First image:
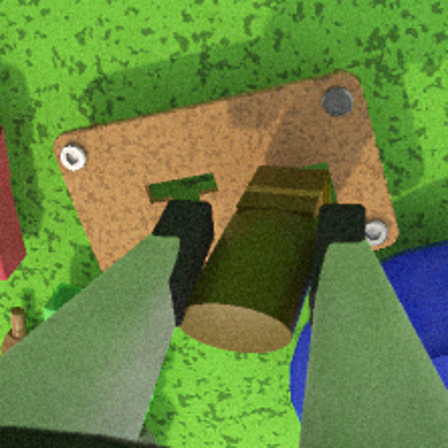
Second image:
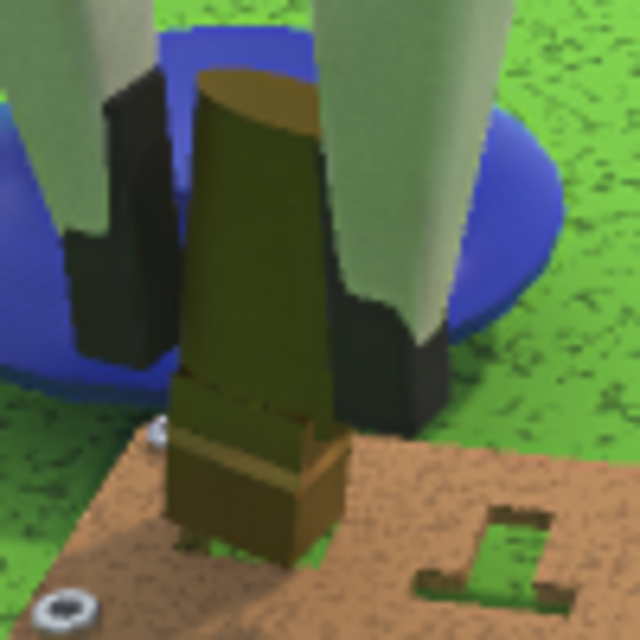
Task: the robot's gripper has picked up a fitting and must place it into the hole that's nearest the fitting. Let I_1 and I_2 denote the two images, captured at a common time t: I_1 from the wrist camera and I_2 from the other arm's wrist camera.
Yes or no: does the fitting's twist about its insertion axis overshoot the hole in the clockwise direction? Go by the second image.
Yes
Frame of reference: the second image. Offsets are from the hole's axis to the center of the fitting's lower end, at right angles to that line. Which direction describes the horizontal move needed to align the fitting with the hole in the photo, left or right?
Right
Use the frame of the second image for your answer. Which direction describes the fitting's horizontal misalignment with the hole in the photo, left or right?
Left
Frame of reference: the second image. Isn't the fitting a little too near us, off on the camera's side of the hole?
Yes
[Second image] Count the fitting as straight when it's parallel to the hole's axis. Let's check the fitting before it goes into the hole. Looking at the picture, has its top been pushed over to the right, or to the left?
Right
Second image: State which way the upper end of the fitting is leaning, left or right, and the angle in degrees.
Right, 8 degrees
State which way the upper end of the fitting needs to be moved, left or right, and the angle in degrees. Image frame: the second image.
Left, 8 degrees
